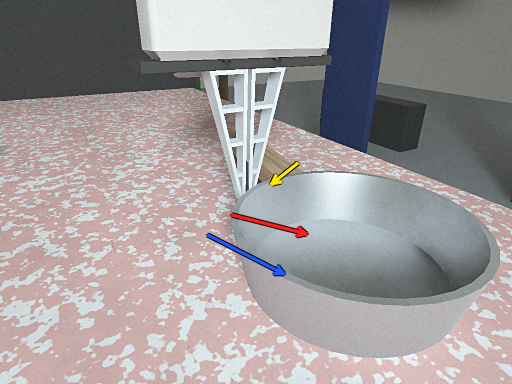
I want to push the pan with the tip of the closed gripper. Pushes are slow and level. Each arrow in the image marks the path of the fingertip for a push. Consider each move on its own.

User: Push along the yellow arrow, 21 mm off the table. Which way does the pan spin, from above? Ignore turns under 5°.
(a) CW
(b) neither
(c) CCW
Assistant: c

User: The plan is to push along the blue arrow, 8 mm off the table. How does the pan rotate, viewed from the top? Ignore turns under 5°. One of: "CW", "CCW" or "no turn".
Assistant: CCW
